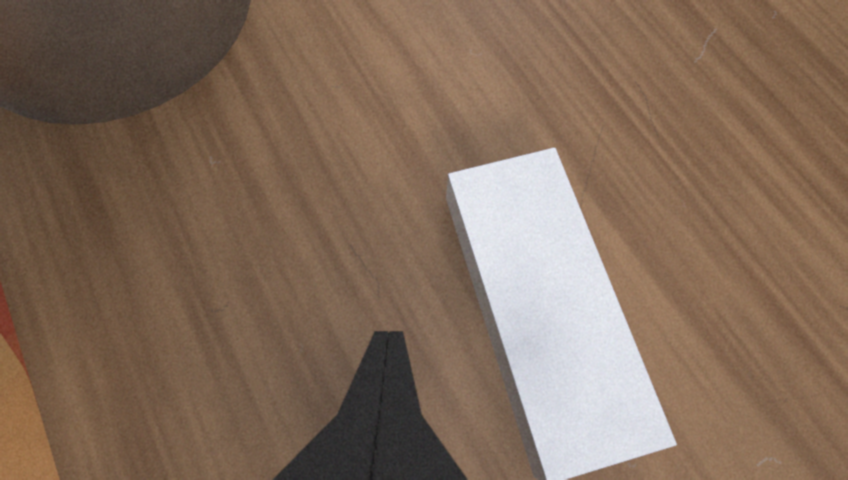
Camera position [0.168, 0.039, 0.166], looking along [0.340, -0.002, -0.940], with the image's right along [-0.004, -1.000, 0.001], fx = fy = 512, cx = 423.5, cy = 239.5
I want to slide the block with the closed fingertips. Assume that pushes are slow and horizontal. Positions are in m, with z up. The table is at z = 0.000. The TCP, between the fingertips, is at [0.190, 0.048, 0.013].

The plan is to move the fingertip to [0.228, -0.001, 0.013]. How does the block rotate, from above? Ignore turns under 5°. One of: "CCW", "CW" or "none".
CW

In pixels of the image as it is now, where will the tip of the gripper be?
[545, 224]

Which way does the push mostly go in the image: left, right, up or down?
right
